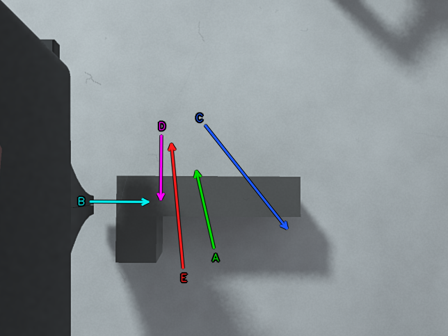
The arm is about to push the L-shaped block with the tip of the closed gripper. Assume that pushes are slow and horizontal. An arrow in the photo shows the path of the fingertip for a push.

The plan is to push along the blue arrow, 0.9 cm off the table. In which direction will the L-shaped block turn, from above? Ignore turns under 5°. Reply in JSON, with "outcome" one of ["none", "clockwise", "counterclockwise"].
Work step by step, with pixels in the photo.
The push goes from (205, 125) to (286, 228).
In the photo, it goes mostly down.
The center of mass is at (194, 204).
The push's line passes right of the center of mass.
Pushing down, right of the center of mass, turns it clockwise.
Answer: {"outcome": "clockwise"}
